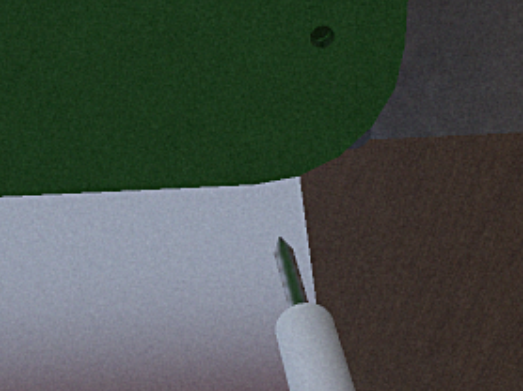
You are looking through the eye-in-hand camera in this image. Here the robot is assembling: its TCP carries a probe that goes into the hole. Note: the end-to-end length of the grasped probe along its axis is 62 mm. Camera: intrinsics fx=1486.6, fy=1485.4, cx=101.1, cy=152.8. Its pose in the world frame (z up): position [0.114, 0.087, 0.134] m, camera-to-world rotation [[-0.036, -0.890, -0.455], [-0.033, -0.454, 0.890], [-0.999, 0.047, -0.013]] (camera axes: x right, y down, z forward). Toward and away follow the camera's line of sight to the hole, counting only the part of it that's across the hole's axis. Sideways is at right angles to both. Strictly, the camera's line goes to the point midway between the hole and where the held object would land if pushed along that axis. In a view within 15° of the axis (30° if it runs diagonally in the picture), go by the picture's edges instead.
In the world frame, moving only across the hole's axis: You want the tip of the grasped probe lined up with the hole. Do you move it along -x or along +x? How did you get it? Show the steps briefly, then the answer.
Move right ≈ 13.2 mm, along [0.31, 0.00, -0.95]
Move farther from the camera ≈ -20.8 mm, along [-0.95, 0.00, -0.31]
x: 13.2 × 0.31 + -20.8 × -0.95 = 23.9 mm
=> +x
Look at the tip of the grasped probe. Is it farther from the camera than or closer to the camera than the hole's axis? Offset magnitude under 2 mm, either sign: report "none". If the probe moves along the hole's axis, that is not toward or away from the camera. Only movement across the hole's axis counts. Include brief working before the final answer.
Leading end at (279, 238), hole at (322, 37)
Gap along the axis ≈ 8.3 mm
Pushed straight in, it lands at (270, 206)
Its miss has a component of 143.7 px farther from the camera
Scale that way ≈ 6.9 px/mm
Offset = 143.7 / 6.9 = 20.8 mm
=> Farther
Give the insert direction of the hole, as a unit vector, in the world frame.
[0.00, 1.00, 0.00]
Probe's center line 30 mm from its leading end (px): (318, 376)
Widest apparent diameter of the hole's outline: 25 px
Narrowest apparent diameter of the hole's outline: 22 px
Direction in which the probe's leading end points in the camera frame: [-0.03, -0.45, 0.89]
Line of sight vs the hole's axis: 25°
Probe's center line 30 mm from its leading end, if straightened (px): (318, 376)
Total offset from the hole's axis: 24.7 mm
